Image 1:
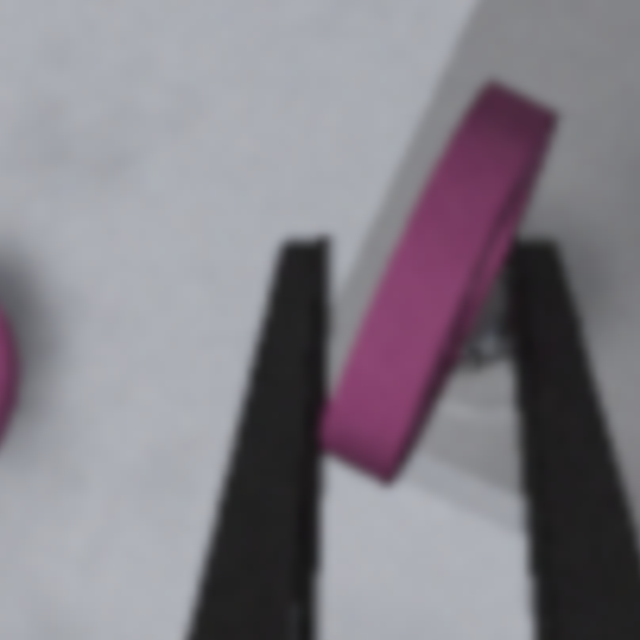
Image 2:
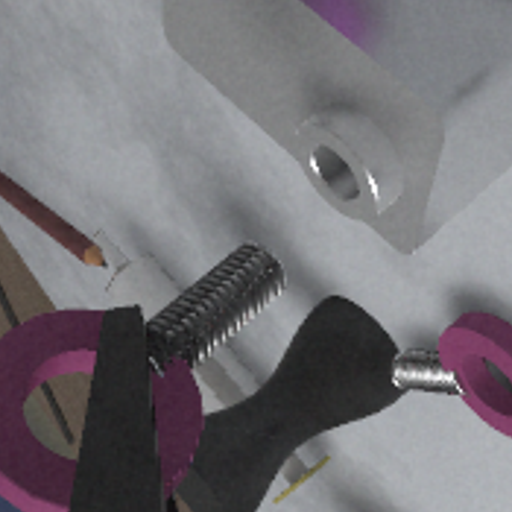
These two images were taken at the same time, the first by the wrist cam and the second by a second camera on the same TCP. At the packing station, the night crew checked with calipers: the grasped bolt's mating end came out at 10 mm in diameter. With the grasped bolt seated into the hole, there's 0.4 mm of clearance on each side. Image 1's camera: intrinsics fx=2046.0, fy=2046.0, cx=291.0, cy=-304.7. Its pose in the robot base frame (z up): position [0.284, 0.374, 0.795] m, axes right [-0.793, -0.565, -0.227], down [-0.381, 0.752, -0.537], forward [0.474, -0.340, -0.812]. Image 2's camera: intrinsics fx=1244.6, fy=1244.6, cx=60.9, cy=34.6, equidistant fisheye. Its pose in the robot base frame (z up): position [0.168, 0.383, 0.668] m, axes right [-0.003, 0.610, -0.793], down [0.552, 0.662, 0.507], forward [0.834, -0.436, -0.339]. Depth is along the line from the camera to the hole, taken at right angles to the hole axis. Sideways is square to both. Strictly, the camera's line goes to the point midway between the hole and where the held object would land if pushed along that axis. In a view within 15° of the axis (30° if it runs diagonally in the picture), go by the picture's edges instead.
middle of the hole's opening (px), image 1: (483, 313)
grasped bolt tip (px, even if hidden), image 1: (456, 324)
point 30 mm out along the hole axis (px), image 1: (435, 221)
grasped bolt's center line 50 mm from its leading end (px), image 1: (439, 261)
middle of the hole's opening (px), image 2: (334, 173)
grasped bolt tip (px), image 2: (263, 267)
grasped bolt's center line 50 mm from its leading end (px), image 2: (22, 464)
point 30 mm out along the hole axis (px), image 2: (196, 279)
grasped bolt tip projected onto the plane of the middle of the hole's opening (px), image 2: (365, 186)
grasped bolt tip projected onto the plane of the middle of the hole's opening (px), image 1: (490, 385)
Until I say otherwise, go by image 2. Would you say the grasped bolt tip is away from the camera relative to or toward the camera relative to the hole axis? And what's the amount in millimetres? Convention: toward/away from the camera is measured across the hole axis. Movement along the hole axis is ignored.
toward, 6.0 mm
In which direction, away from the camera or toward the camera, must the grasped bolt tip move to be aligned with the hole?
away
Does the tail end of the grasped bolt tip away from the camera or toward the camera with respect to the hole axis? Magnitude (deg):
toward, 13 degrees
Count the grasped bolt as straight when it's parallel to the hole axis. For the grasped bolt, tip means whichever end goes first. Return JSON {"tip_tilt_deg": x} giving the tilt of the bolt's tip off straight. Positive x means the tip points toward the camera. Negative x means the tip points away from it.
{"tip_tilt_deg": -13}
